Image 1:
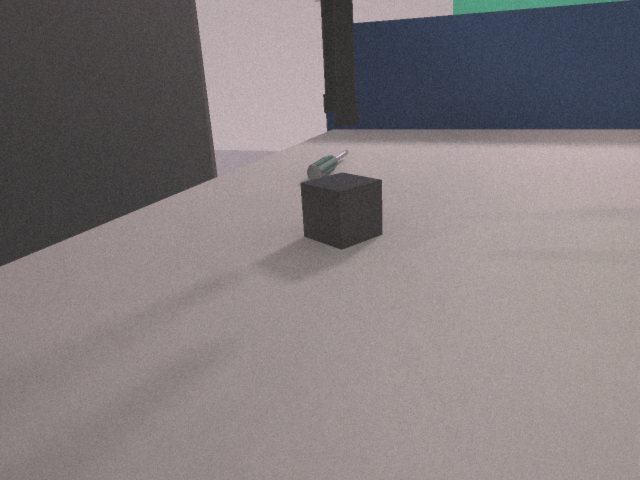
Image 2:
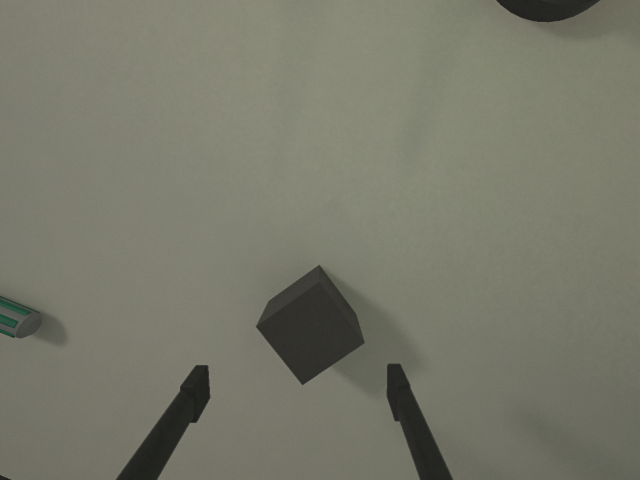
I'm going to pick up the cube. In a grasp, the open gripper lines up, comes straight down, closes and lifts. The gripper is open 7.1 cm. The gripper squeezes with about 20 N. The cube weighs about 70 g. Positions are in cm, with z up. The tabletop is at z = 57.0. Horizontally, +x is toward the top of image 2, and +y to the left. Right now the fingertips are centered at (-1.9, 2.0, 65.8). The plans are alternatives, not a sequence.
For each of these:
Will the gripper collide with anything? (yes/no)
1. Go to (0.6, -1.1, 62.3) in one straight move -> no
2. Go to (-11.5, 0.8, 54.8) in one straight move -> yes
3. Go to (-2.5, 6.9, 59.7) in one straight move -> yes
